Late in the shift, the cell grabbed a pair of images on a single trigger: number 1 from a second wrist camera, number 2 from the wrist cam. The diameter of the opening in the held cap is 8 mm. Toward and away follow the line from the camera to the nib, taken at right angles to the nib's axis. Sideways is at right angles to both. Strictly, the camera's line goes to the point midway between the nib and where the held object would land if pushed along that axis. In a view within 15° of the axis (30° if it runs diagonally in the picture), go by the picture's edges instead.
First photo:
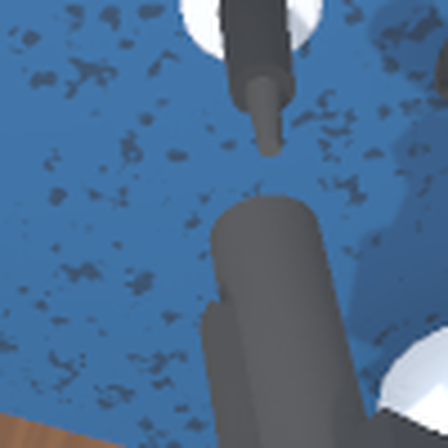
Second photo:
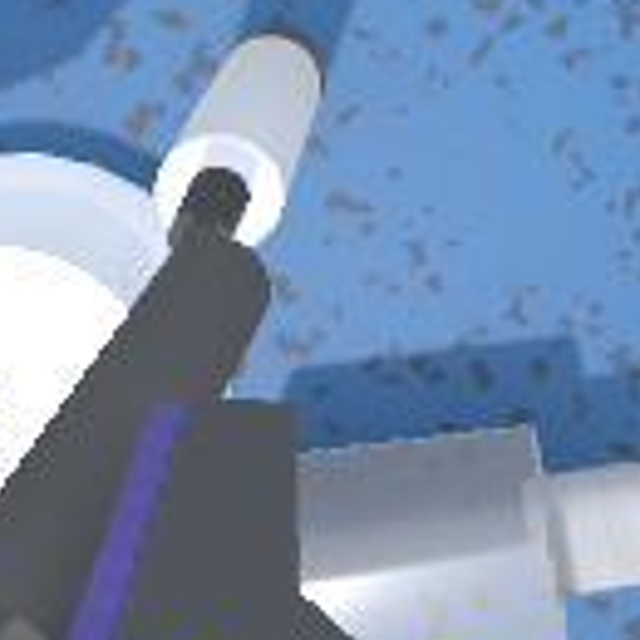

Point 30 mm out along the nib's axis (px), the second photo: (108, 431)
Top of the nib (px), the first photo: (269, 149)
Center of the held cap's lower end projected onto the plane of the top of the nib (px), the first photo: (258, 185)
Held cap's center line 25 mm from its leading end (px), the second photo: (136, 416)
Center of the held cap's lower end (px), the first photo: (264, 234)
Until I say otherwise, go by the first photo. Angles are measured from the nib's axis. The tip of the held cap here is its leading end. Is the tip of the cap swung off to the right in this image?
No.
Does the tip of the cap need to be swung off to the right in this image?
Yes.
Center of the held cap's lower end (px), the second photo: (216, 285)
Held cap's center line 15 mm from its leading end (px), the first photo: (288, 349)
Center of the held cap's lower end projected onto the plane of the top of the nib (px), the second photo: (227, 257)
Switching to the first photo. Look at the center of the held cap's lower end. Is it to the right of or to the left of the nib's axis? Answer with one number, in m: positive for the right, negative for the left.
-0.0015
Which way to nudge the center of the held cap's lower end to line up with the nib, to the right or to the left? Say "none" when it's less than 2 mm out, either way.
none
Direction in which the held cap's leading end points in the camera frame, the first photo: [-0.17, -0.82, 0.55]
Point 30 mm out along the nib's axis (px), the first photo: (300, 397)
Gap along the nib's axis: 0.0067 m
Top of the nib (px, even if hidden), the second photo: (182, 272)
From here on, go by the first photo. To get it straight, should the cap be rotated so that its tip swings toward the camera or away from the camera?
Toward the camera
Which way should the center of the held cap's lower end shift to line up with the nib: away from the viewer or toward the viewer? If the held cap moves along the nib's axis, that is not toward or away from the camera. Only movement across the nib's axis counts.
Toward
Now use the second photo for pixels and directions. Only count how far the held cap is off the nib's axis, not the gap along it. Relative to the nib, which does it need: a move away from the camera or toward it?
away
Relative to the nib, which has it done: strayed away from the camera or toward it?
toward
